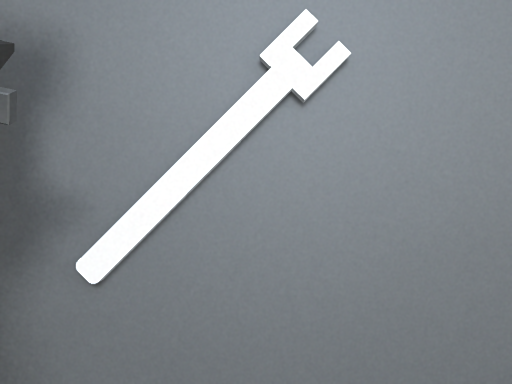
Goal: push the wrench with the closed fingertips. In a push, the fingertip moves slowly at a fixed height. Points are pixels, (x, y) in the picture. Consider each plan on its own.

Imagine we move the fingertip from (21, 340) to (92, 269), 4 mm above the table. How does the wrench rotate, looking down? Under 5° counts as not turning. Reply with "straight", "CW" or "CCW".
straight

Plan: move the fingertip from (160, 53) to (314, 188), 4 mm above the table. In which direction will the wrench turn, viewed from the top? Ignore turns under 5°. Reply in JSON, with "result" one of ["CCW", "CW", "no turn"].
{"result": "CW"}

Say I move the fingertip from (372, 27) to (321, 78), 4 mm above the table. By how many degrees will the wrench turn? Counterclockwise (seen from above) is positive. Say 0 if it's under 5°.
0

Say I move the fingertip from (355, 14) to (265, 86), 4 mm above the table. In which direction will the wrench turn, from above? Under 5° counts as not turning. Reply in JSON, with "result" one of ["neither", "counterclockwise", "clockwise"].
{"result": "neither"}

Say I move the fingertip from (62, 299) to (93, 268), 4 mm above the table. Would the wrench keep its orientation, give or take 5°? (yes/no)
yes
